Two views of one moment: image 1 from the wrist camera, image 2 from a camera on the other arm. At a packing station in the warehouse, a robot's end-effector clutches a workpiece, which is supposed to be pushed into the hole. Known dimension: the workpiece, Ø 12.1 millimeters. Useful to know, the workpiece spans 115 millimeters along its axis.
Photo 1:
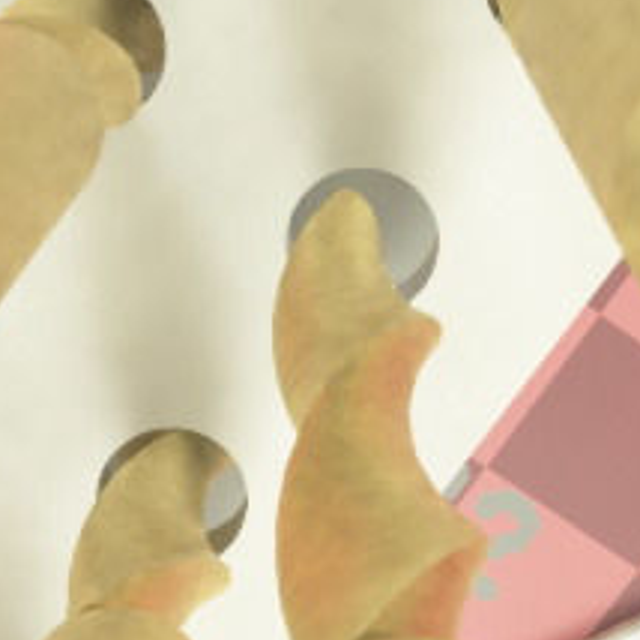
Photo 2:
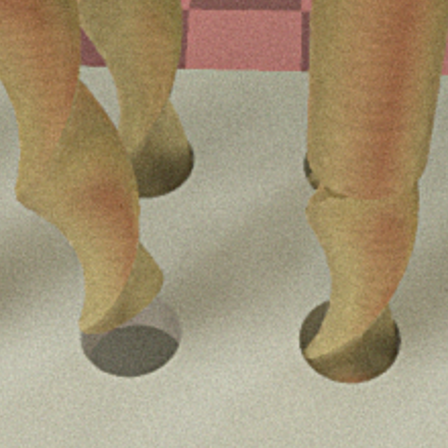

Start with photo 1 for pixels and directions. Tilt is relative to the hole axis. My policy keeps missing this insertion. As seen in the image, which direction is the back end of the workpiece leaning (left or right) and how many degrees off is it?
Right, 3 degrees
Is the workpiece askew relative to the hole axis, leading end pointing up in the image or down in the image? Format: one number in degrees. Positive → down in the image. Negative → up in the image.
-7
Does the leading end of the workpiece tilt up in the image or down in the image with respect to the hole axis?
Up
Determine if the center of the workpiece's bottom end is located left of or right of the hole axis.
Left
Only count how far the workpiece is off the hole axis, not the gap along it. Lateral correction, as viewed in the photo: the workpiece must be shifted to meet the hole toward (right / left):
Right
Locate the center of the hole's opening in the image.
(362, 243)
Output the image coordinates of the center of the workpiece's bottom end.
(349, 261)
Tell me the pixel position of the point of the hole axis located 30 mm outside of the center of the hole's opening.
(360, 346)
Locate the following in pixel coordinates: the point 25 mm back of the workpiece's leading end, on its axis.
(365, 397)
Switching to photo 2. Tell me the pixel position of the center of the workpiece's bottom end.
(121, 300)
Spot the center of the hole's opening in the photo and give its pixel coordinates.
(130, 333)
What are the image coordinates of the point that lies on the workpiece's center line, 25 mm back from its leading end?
(78, 191)
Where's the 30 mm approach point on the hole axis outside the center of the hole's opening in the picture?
(105, 179)
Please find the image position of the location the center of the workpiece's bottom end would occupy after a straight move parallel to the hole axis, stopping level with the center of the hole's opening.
(126, 327)
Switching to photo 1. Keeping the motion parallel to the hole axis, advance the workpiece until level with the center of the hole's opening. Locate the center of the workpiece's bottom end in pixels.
(350, 244)
